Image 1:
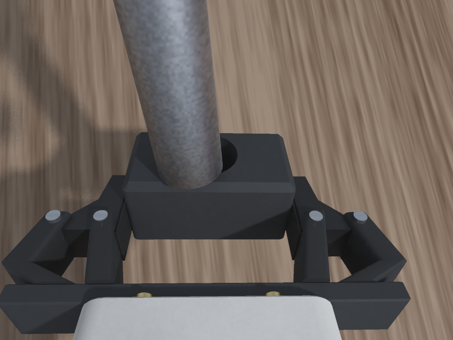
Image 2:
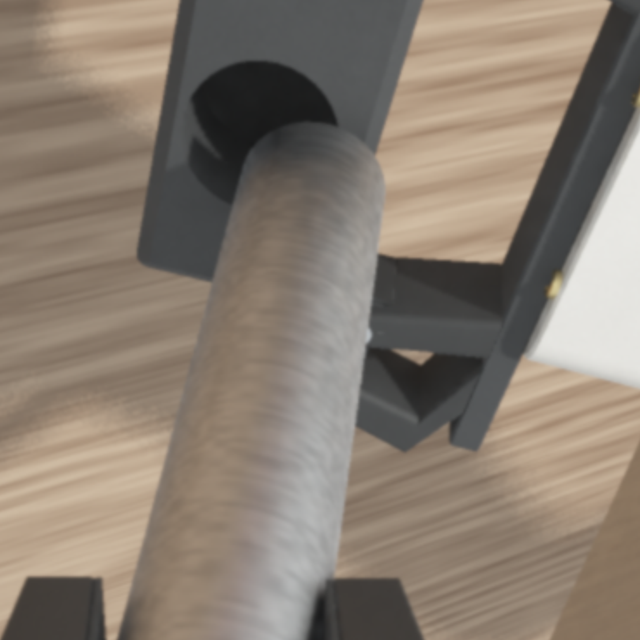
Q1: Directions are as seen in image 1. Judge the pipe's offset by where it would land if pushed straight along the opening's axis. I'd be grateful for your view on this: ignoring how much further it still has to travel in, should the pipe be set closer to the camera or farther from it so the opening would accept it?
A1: farther
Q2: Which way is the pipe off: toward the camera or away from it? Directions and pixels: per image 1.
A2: Toward the camera, 9.2 mm.
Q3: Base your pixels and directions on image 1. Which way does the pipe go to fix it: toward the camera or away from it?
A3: Away from the camera, 9.2 mm.
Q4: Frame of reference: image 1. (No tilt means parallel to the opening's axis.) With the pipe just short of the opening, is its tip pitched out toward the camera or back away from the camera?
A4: Out toward the camera
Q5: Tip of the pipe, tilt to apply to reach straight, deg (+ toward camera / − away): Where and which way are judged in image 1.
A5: -2.3°
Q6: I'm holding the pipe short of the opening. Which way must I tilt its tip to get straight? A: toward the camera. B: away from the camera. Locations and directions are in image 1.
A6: B
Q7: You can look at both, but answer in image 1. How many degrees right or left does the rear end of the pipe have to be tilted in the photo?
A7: 6.0° right.
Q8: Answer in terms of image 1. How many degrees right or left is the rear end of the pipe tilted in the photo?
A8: 6.0° left.
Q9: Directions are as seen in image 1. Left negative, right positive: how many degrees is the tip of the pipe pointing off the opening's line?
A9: 6.0°
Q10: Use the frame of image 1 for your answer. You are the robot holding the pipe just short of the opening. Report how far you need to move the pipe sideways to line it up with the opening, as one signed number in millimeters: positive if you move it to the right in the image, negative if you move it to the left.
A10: +5.3 mm
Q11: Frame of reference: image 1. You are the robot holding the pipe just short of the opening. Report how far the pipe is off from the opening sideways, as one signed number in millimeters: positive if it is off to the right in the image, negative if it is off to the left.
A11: -5.3 mm
